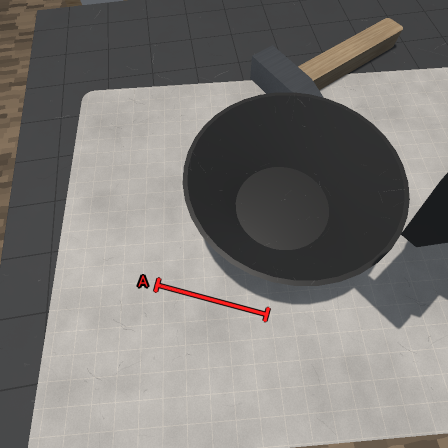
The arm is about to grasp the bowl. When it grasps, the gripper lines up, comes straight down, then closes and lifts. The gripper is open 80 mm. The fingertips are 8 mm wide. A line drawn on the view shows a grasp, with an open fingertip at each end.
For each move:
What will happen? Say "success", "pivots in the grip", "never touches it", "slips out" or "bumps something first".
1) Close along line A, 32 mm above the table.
never touches it
